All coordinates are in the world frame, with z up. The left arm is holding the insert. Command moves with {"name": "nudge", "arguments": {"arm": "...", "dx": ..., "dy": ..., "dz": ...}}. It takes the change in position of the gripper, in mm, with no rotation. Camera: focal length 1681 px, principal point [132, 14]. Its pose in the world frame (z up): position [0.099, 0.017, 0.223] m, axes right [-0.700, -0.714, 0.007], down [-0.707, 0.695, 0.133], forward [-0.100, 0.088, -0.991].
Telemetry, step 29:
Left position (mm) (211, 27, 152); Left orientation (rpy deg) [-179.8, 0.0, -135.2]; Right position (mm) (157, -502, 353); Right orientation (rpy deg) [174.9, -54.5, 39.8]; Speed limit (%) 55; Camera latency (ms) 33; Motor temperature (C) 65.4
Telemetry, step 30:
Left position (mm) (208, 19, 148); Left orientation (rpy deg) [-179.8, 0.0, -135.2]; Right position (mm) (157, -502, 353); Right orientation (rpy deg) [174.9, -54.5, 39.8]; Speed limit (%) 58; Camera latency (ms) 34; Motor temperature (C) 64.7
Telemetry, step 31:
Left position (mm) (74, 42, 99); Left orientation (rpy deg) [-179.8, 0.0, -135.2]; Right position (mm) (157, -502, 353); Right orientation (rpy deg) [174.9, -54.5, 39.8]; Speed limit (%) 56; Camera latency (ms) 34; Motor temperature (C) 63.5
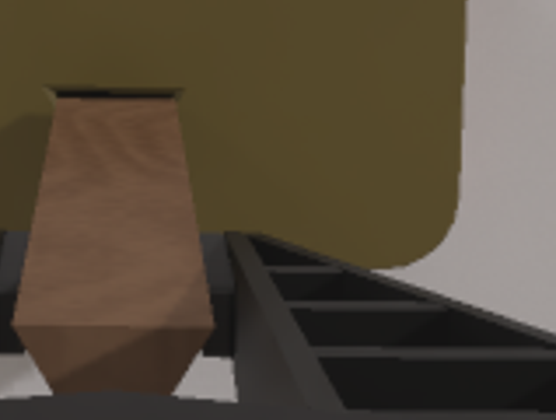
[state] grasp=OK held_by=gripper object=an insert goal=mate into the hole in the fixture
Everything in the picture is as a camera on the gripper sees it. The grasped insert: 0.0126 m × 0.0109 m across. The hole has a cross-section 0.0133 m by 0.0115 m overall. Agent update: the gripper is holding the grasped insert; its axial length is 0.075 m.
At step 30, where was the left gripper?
(208, 19, 148)

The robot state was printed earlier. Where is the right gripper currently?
(157, -502, 353)

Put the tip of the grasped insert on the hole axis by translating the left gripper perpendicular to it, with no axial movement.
{"name": "nudge", "arguments": {"arm": "left", "dx": 0, "dy": 0, "dz": 0}}
